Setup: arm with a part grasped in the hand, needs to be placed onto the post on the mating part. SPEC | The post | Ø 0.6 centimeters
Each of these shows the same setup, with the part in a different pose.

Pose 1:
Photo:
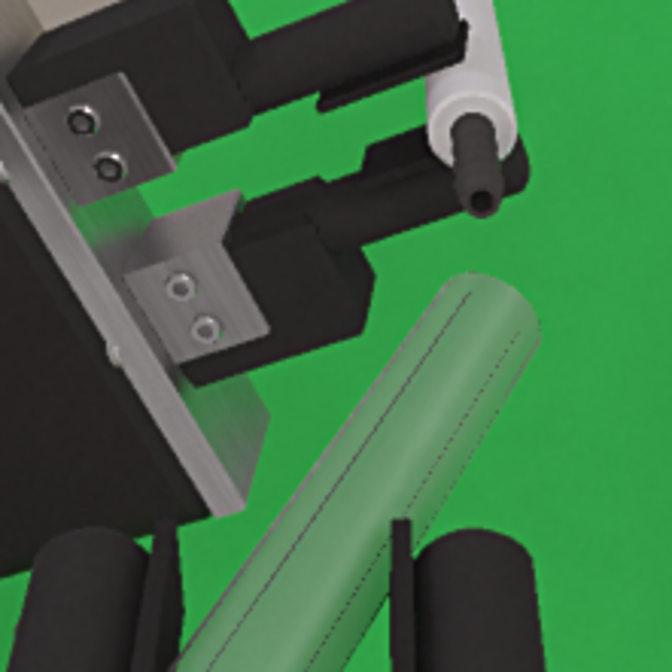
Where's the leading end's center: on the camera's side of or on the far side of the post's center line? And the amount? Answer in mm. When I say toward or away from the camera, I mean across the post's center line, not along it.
camera's side, 1.4 mm
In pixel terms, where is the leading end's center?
(490, 316)
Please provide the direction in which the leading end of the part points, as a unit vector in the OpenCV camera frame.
[0.47, -0.46, 0.76]

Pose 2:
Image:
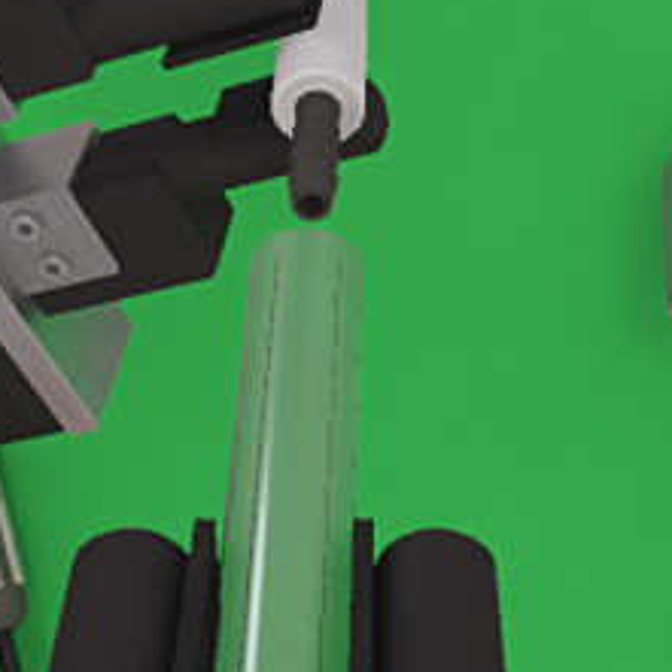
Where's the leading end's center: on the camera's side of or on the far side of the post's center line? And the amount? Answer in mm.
camera's side, 5.8 mm
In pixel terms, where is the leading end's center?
(307, 263)
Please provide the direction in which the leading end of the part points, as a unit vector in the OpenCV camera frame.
[0.01, -0.62, 0.79]

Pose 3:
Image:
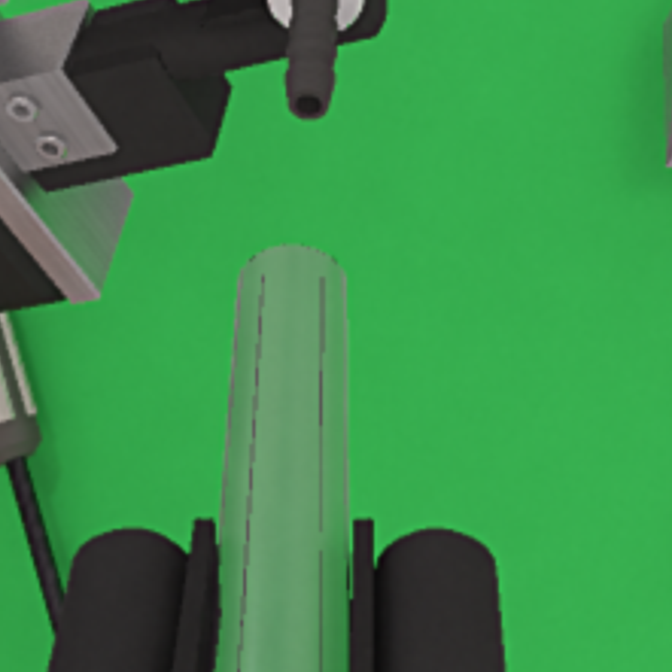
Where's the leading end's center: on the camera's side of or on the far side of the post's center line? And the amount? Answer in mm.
far side, 5.9 mm
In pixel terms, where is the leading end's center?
(292, 283)
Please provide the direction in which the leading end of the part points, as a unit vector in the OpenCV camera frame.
[-0.03, -0.54, 0.84]

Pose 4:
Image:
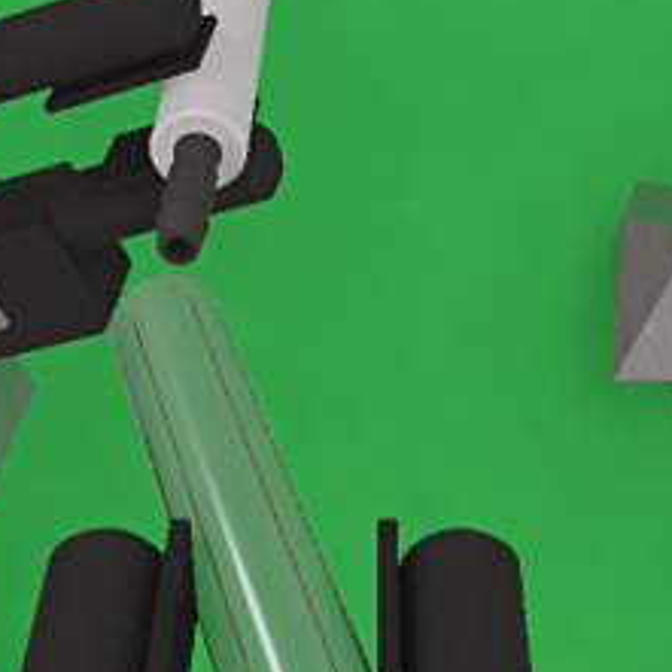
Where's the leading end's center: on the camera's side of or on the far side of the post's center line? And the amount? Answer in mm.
far side, 0.1 mm
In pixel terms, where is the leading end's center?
(164, 315)
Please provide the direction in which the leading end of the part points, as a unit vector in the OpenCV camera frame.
[-0.35, -0.44, 0.82]

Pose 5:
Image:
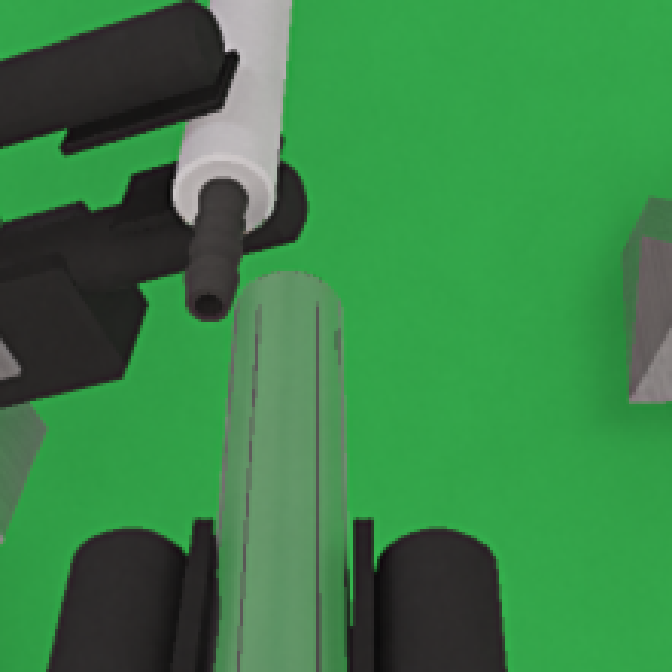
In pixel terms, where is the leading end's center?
(288, 312)
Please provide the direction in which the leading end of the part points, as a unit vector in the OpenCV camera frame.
[-0.04, -0.44, 0.90]
